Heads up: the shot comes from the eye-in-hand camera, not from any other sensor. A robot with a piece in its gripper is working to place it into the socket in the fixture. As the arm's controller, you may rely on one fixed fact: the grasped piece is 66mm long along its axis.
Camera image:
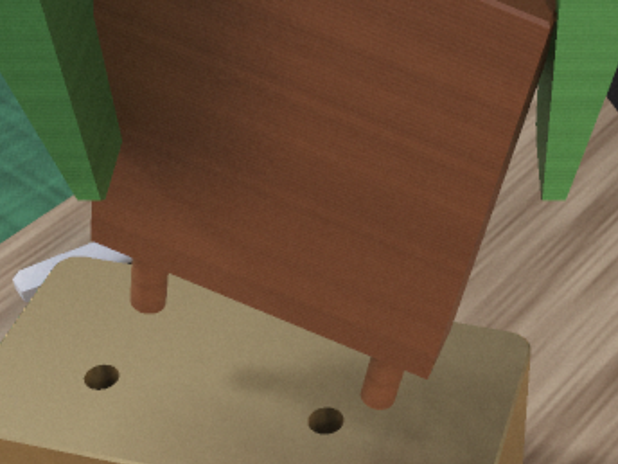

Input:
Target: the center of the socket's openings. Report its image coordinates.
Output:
(212, 398)
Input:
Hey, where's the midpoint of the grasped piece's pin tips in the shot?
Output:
(262, 351)
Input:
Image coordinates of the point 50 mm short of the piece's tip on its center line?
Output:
(316, 49)
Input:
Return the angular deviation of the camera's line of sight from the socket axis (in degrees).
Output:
44°
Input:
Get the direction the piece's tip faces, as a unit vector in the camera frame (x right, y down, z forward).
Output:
[-0.23, 0.59, 0.77]
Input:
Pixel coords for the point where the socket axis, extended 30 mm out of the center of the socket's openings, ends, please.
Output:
(177, 235)
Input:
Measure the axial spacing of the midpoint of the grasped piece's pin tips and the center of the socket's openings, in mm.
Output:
9 mm
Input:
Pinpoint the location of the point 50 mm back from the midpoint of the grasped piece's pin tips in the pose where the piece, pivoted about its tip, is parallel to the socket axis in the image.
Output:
(210, 20)
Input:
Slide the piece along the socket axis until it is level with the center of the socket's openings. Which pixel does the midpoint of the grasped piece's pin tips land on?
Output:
(269, 396)
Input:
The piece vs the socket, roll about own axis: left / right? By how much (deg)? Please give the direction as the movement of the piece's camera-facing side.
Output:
left, 3°
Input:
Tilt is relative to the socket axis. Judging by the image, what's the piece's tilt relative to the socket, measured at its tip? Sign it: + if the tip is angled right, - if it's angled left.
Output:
-12°
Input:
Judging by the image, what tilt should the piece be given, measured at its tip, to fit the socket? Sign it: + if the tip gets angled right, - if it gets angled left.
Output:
12°
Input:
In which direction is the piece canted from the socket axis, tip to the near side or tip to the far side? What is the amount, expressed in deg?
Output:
far side, 7°
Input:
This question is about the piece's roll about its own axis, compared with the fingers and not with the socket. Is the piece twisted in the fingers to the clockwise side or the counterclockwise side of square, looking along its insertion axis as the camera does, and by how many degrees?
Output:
the clockwise side, 18 degrees
